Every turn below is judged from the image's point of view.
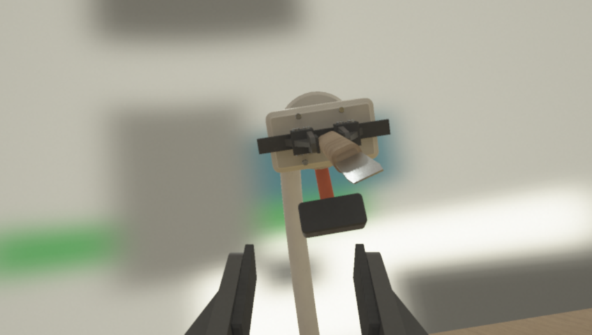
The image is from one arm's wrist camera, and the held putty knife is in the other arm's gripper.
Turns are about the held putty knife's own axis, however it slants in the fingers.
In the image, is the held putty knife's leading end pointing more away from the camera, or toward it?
toward
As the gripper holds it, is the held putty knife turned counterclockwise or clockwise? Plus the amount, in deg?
16.9° counterclockwise
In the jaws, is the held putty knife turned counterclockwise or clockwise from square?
counterclockwise
